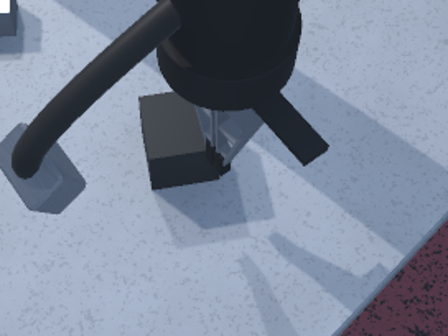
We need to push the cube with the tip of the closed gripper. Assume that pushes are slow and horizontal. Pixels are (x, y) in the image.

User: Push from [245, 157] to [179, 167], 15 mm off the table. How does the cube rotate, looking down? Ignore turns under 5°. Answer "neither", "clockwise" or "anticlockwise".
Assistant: clockwise
